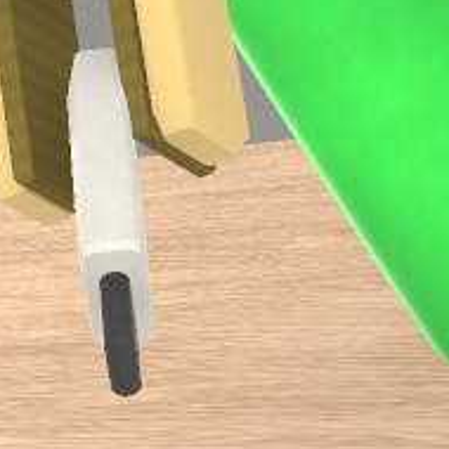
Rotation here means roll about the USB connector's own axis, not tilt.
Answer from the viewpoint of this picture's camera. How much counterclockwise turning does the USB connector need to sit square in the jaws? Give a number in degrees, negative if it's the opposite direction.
27

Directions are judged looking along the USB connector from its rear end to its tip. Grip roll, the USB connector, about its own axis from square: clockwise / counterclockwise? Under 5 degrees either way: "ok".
counterclockwise

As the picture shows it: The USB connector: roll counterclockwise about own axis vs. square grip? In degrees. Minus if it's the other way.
-27

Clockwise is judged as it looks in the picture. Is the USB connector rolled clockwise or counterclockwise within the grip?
clockwise
